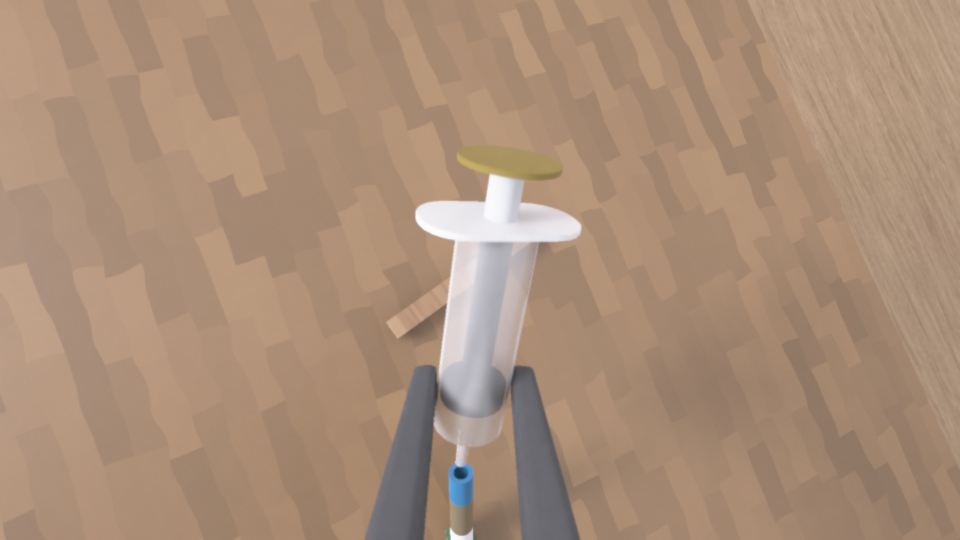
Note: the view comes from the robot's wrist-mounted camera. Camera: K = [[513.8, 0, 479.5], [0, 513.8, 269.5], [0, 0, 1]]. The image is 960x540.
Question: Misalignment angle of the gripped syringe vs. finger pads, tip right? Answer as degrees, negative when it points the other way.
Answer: -7.2
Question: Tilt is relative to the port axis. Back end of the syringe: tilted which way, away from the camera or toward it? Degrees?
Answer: Away from the camera, 7.7°
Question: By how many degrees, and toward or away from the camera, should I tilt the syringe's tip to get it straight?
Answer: 7.7 degrees, away from the camera.
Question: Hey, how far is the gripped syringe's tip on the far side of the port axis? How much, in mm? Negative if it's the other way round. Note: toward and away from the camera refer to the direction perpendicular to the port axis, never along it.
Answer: -3
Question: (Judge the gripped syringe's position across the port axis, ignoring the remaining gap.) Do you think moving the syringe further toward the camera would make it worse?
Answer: Yes
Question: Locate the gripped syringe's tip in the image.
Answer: (460, 463)
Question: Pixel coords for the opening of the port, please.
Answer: (461, 472)
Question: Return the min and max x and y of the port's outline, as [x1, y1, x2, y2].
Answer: [453, 465, 468, 479]
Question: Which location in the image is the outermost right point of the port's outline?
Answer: (468, 472)
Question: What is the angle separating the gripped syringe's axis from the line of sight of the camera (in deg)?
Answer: 44.2
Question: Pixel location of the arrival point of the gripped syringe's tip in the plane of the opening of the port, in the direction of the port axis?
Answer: (460, 480)
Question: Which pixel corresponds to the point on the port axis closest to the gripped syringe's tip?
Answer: (460, 455)
